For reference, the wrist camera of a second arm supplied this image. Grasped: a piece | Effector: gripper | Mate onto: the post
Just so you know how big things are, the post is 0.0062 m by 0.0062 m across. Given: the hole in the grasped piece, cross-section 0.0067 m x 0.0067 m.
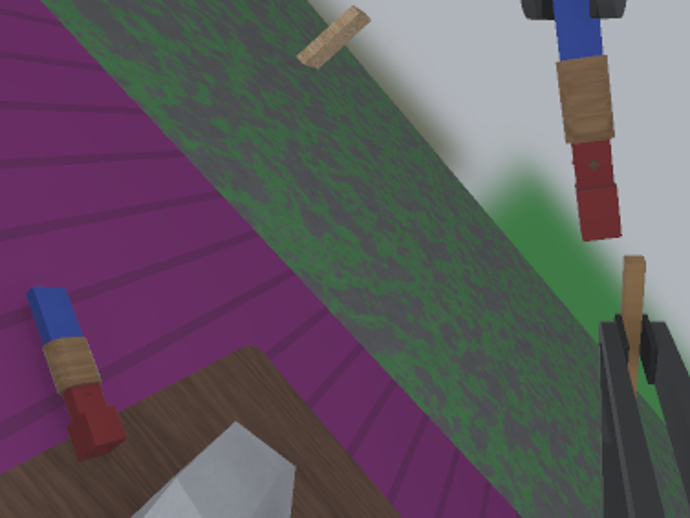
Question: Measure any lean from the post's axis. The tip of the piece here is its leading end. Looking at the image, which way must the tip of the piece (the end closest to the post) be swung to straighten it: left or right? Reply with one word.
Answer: left

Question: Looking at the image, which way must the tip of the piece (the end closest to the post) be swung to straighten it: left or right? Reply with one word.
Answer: left

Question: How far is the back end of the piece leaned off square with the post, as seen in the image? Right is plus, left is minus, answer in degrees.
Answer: -8°

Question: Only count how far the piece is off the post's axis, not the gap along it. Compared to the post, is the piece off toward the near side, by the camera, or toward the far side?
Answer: Toward the far side, 11.4 mm.

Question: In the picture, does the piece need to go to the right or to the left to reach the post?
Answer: It needs to go to the right.

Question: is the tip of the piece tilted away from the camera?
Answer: no

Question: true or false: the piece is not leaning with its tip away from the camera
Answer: true
